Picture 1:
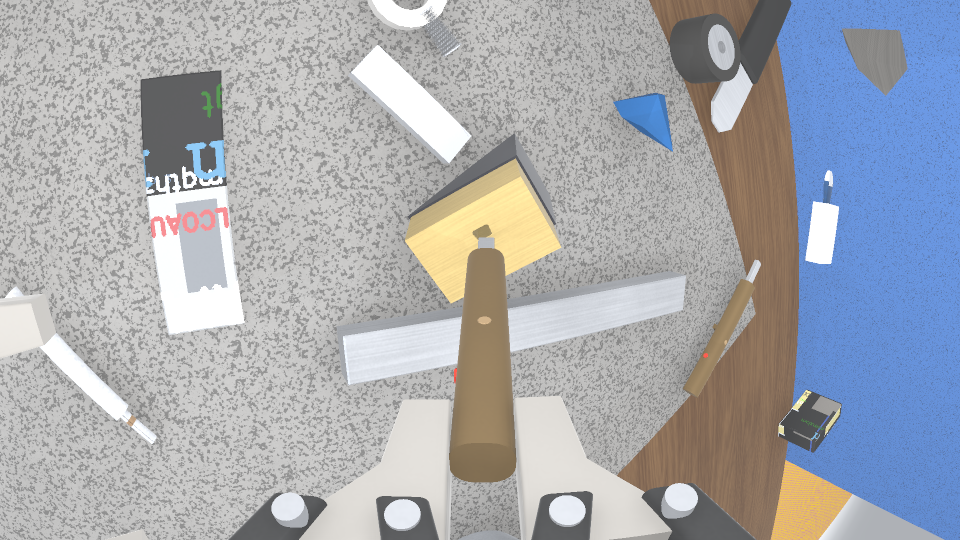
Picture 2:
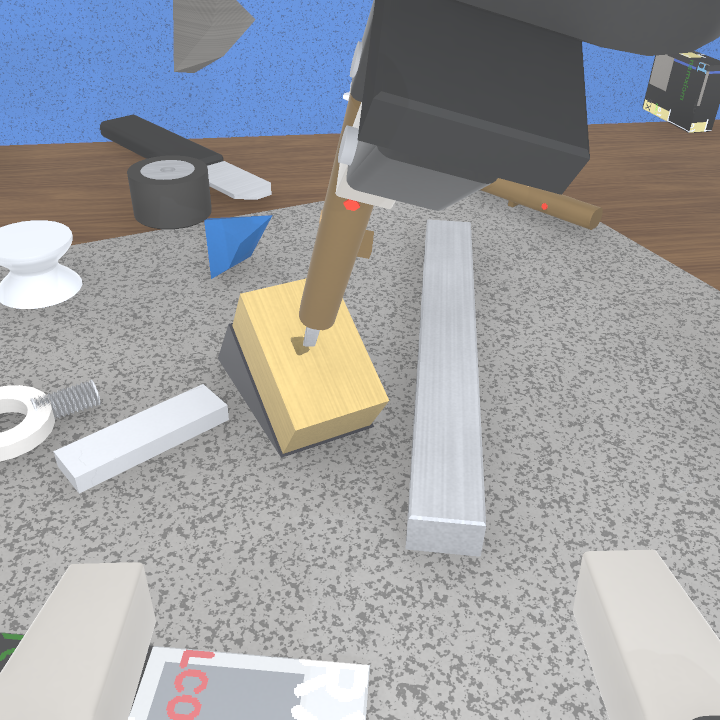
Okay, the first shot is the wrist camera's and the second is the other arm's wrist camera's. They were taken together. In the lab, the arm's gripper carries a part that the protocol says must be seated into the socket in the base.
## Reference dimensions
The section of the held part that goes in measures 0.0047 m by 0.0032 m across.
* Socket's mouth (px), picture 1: [482, 232]
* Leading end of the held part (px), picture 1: [486, 241]
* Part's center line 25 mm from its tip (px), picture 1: [485, 279]
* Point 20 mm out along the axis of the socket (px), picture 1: [484, 265]
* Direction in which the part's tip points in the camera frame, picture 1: [0.02, -0.43, 0.90]
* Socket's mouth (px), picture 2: [300, 344]
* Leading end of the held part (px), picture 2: [310, 339]
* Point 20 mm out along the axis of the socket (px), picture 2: [316, 307]
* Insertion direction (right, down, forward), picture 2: [-0.26, 0.43, 0.86]
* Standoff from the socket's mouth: 2.1 mm
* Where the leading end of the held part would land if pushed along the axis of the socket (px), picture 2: [308, 342]
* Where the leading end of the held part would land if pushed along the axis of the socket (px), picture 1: [486, 238]

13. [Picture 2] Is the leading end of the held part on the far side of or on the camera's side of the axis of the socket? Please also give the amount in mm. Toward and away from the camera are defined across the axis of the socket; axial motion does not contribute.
1.5 mm to the far side

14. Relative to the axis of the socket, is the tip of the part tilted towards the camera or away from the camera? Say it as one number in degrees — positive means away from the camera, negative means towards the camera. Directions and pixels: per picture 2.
3

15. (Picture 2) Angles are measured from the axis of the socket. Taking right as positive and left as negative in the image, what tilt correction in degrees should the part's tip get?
-4°

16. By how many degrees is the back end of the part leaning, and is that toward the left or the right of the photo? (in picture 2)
4°, toward the left.

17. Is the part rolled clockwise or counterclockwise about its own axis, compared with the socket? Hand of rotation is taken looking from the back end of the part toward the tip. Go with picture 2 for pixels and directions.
Clockwise

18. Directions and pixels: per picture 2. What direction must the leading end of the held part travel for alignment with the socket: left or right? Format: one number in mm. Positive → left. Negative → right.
1.7

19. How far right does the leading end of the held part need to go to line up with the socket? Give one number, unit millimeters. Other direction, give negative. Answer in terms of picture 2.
-1.7
